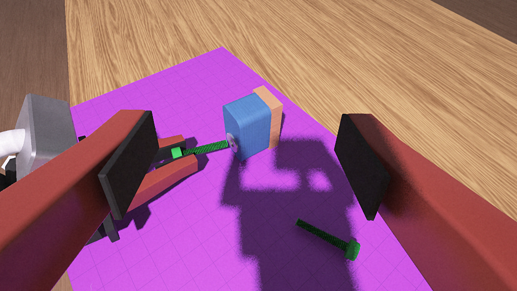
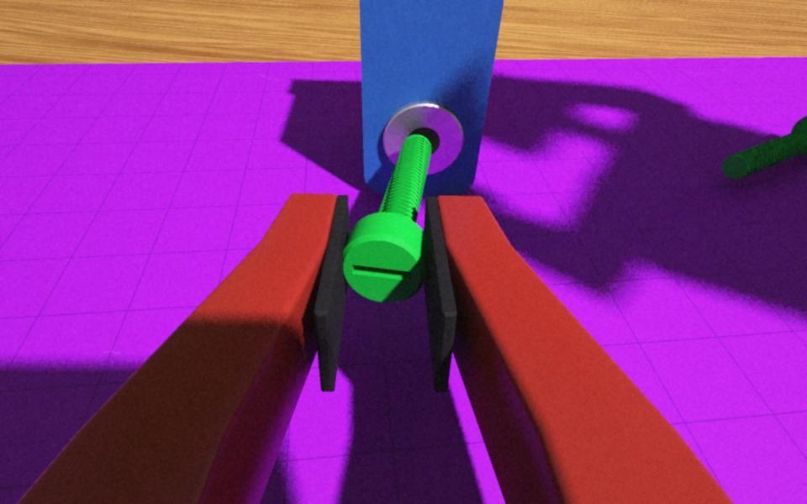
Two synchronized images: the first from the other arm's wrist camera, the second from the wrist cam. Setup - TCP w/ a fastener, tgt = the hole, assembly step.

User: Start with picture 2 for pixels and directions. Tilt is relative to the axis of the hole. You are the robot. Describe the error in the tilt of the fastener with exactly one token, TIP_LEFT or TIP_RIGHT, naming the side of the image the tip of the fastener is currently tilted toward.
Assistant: TIP_RIGHT
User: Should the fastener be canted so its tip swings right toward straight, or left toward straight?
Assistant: Left
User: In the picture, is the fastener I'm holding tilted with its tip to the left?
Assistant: No
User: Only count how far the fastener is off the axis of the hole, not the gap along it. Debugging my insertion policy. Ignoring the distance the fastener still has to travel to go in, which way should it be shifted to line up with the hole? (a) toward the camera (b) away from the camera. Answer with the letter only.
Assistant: b
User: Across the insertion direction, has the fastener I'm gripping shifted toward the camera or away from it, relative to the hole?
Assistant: It has shifted toward the camera.
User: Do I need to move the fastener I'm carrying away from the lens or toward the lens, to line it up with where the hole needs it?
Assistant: I need to move it away from the lens.
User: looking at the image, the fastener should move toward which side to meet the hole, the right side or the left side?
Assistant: the right side
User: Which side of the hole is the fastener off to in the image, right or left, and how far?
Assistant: Left, 1.8 mm
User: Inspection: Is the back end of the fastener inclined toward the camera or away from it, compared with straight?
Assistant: The back end is inclined 8° toward the camera.
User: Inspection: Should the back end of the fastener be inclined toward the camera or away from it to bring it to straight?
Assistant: The back end should be inclined 8° away from the camera.
